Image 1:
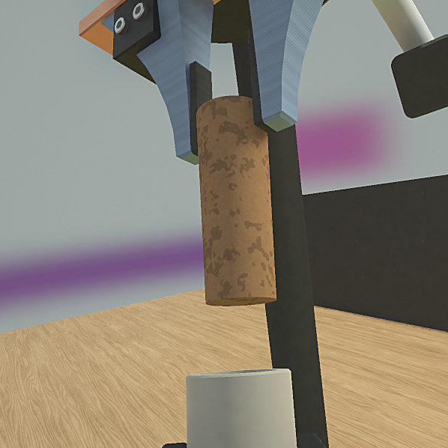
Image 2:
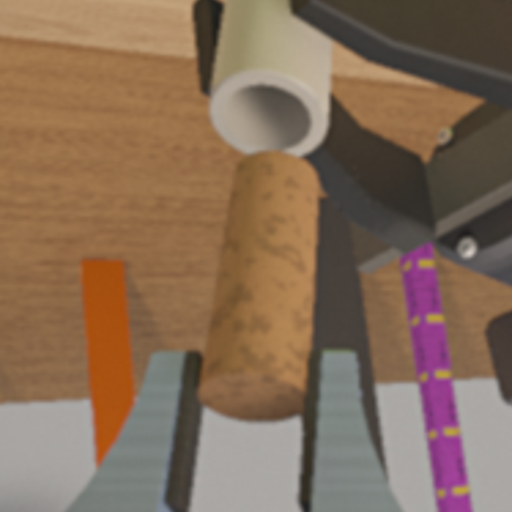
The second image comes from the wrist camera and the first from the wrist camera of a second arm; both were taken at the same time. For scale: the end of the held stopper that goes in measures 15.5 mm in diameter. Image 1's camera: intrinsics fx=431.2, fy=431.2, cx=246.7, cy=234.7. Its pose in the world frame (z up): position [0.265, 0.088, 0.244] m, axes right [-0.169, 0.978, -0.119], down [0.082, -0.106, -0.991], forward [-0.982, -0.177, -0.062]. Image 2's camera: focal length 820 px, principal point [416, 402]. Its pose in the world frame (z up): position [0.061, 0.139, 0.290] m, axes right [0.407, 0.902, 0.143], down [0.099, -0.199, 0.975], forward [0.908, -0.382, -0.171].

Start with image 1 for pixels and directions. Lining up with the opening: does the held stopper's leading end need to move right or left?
left
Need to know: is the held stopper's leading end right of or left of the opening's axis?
right
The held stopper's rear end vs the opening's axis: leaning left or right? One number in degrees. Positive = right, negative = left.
0
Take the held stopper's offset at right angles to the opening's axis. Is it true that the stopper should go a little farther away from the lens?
Yes
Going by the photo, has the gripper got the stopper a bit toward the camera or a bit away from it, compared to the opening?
A bit toward the camera, 2.2 mm.
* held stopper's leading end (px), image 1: [241, 301]
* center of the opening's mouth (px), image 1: [238, 371]
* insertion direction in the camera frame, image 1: [0.06, 0.96, -0.27]
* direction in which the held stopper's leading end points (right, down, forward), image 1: [0.06, 0.96, -0.27]
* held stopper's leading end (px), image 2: [276, 180]
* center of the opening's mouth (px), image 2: [268, 118]
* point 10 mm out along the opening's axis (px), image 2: [263, 160]
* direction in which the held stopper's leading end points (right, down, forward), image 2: [0.00, -0.89, 0.46]
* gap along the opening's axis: 13.9 mm
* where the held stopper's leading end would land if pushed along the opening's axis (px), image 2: [282, 123]
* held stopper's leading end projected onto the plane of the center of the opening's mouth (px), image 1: [244, 371]
